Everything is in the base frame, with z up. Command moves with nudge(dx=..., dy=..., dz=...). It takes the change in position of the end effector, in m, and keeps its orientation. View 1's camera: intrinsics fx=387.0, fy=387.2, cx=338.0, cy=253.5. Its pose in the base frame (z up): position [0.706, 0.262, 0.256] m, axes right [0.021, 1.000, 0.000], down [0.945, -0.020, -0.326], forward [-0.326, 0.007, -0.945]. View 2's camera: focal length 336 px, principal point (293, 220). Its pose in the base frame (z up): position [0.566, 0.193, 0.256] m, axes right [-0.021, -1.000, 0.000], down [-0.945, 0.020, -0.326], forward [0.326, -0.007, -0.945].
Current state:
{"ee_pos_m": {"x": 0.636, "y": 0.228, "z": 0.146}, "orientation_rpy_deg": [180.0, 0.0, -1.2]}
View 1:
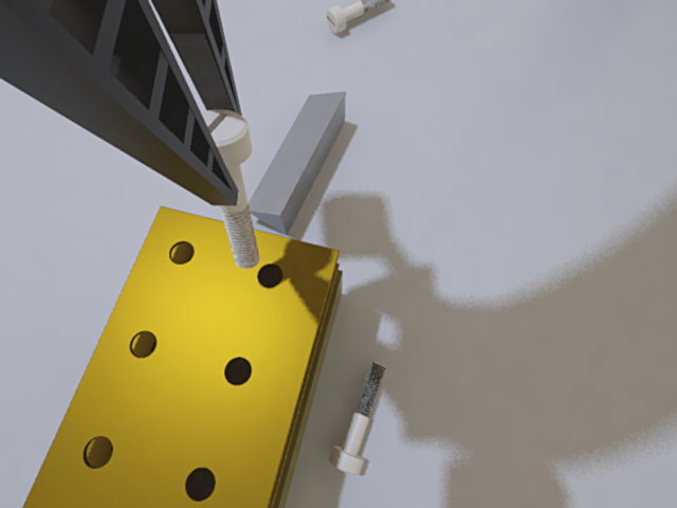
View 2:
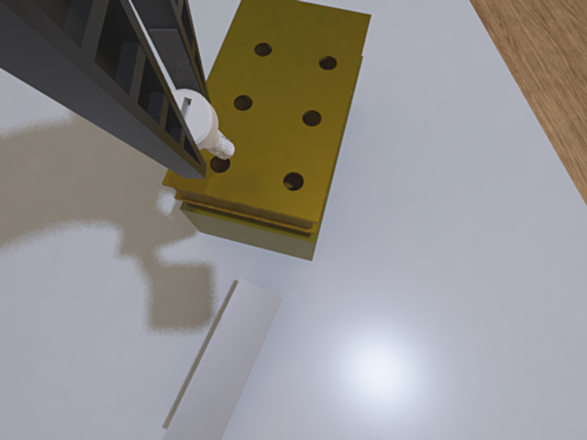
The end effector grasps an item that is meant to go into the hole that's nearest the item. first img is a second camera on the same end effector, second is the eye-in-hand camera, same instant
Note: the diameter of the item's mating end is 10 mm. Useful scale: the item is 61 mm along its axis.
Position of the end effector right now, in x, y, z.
{"x": 0.636, "y": 0.228, "z": 0.146}

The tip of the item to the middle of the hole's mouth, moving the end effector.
nudge(dx=0.002, dy=0.006, dz=-0.018)
